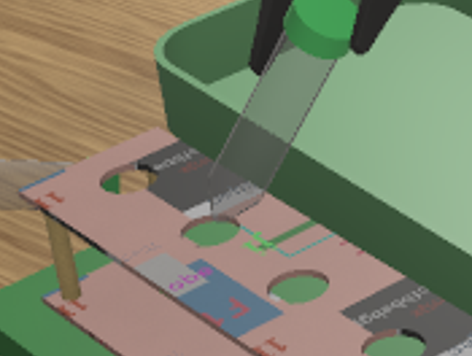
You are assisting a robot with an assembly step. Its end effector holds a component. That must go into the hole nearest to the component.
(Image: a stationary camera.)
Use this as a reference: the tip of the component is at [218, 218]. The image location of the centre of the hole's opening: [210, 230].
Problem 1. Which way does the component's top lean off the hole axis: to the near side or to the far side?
near side

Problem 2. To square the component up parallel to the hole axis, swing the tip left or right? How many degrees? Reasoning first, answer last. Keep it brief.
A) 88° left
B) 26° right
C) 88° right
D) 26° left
Tip at [218, 218]
50 mm back along its center line: [295, 75]
If it were straight, that would be at [185, 30]
The difference has a component of 99.3 px right
At about 4.51 px/mm, that's 99.3 / 4.51 = 22.0 mm
Its top leans asin(22.0 / 50) = 26° that way, so its tip points left
So: B

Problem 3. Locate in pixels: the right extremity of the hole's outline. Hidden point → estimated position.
[240, 225]

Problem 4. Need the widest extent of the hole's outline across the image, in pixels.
61

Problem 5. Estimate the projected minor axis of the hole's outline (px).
31

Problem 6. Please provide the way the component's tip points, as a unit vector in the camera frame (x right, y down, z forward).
[-0.43, 0.64, 0.64]

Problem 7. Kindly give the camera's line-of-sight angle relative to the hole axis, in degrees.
59

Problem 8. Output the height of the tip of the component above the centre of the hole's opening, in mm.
1.0

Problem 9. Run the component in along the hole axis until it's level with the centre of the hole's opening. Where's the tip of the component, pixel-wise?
[218, 222]
